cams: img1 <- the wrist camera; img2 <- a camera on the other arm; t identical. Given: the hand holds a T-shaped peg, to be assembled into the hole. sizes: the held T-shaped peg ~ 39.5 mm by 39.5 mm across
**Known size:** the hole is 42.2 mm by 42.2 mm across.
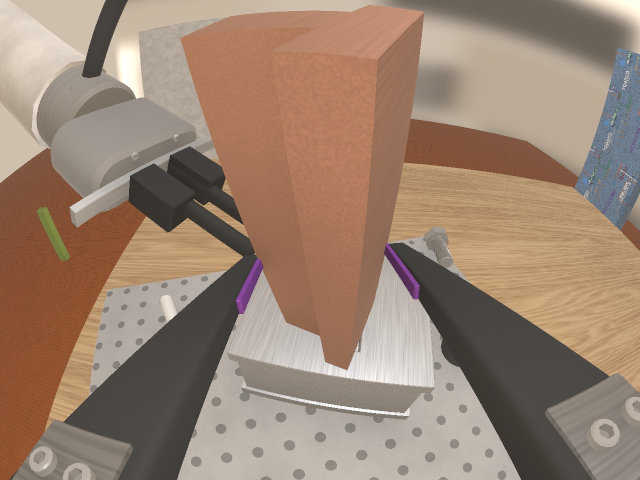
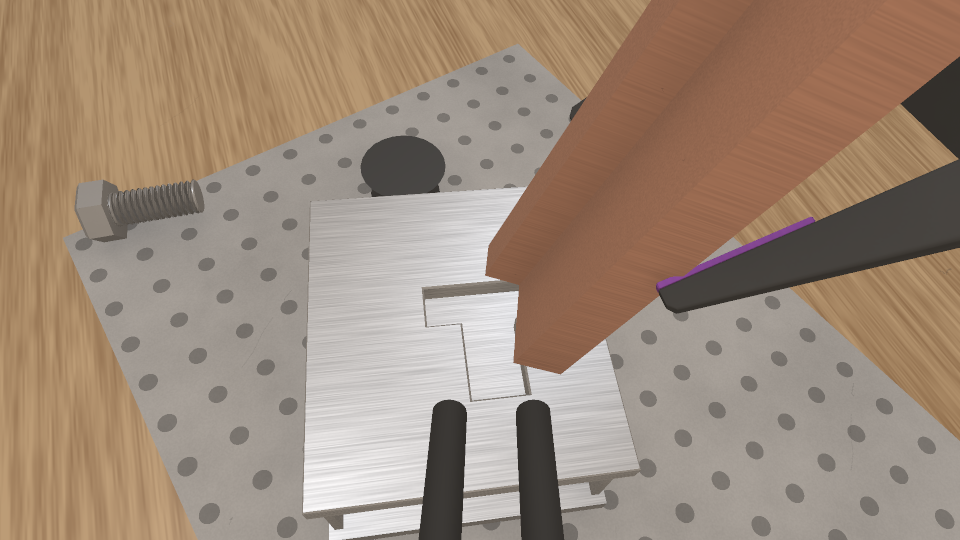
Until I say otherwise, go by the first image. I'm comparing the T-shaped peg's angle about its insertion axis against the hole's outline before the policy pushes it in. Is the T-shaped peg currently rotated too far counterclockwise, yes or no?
No.

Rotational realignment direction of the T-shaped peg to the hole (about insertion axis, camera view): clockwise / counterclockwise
counterclockwise

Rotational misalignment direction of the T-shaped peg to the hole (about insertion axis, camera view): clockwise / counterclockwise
clockwise

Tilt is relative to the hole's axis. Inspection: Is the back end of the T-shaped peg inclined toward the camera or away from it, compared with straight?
The back end is inclined 16° toward the camera.

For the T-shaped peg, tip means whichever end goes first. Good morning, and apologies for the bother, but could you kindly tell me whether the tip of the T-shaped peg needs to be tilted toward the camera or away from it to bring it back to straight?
Toward

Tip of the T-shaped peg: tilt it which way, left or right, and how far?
5° to the left

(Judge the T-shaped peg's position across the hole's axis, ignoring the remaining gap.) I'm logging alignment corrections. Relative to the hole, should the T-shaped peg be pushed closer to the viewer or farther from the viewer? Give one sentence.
It should be pushed farther from the viewer.

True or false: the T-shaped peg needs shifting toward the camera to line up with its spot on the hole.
False
